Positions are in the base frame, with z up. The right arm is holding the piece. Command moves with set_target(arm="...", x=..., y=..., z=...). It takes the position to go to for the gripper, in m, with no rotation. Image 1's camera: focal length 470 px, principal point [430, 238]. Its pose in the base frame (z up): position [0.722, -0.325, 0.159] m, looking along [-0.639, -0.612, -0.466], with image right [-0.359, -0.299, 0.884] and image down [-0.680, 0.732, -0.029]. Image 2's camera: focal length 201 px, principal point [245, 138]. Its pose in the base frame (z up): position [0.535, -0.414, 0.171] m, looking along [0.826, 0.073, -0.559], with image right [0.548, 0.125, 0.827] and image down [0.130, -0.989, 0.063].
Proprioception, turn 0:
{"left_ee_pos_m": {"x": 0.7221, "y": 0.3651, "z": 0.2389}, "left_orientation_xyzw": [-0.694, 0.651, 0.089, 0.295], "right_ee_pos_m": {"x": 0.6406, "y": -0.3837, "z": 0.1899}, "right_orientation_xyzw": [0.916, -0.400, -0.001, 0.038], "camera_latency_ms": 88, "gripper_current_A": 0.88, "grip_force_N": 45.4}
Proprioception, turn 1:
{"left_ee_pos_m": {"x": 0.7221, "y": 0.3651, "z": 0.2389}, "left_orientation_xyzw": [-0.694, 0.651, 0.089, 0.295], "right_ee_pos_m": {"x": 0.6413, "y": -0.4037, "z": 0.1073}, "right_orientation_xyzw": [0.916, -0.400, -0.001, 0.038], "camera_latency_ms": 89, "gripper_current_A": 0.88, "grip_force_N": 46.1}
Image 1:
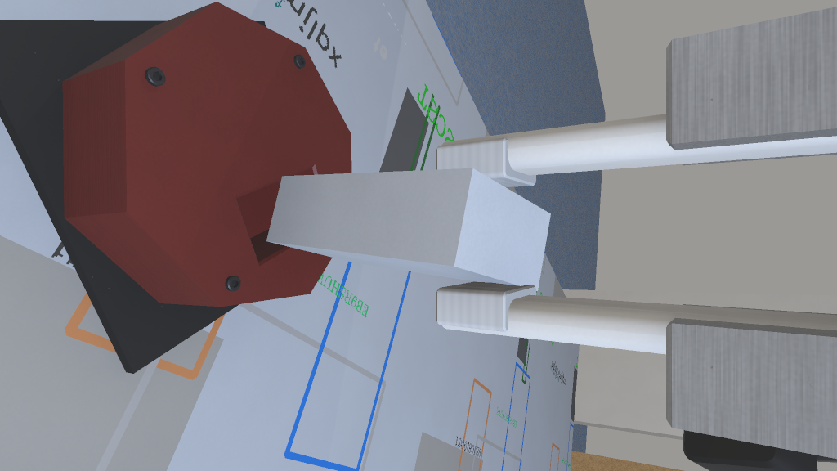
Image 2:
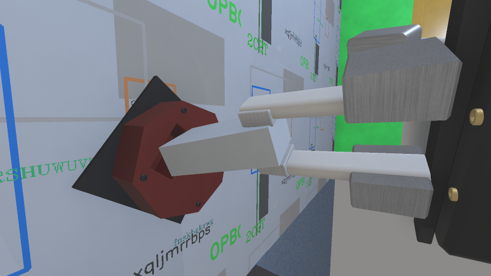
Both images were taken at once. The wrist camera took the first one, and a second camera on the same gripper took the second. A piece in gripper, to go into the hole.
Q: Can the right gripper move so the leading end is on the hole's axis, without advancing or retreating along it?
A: set_target(arm="right", x=0.6454, y=-0.4065, z=0.1073)
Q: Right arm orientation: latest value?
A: [0.916, -0.400, -0.001, 0.038]
